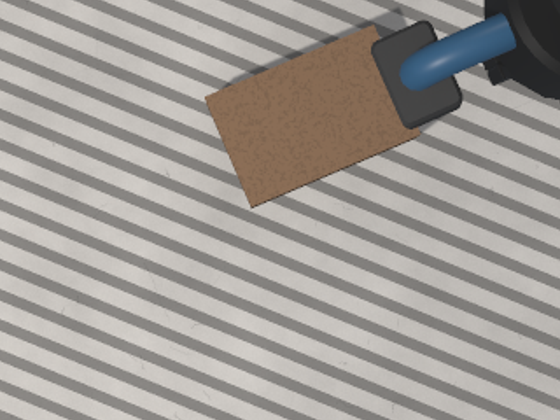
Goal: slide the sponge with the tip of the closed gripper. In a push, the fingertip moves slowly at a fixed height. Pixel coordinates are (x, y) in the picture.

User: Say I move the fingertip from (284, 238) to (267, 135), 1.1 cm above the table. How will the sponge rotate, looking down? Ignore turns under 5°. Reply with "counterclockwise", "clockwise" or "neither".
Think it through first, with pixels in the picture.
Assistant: In the picture, it goes mostly up.
The center of mass is at (311, 118).
The push's line passes left of the center of mass.
Pushing up, left of the center of mass, turns it clockwise.
Answer: clockwise
